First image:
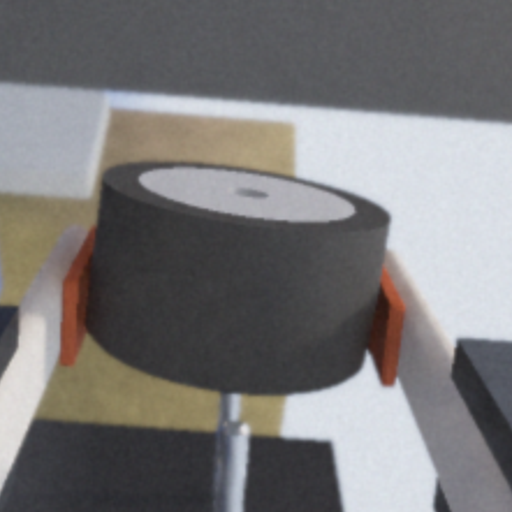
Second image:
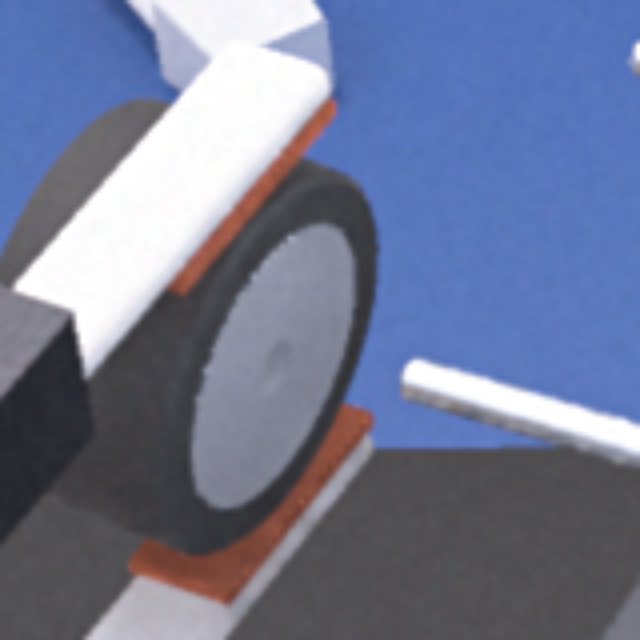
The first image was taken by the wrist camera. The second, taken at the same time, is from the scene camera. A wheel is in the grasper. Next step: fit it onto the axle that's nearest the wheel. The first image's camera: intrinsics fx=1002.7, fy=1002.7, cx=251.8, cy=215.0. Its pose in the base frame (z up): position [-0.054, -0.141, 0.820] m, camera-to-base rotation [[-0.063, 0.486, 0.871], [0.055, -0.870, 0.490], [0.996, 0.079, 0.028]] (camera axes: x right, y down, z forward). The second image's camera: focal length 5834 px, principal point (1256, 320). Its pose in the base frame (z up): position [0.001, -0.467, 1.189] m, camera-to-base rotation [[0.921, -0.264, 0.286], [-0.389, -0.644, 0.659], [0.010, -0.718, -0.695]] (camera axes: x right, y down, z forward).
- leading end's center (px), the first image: (225, 340)
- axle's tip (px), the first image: (235, 424)
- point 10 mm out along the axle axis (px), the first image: (241, 356)
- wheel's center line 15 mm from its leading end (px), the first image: (241, 230)
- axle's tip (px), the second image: (405, 377)
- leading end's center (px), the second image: (275, 367)
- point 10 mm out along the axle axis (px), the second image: (305, 347)
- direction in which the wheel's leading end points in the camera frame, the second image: [0.90, 0.35, -0.25]
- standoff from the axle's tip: 13 mm
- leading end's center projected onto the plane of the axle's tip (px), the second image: (401, 404)
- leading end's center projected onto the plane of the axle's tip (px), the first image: (218, 427)

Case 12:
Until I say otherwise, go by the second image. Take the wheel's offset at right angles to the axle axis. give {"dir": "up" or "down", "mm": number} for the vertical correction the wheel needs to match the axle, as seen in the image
{"dir": "up", "mm": 2}

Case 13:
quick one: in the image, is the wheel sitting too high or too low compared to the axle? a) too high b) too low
b

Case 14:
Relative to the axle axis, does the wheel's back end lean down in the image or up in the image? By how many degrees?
up, 5°

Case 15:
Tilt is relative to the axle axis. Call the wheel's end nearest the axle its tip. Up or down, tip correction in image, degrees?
Up 5°

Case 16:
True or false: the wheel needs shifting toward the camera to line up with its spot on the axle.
True

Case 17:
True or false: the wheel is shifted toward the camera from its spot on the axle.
False

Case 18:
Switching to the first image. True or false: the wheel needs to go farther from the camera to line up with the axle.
True

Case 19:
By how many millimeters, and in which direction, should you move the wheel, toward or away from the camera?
1 mm away from the camera

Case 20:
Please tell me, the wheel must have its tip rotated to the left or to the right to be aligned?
To the right.

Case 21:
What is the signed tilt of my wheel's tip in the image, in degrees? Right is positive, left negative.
-4°
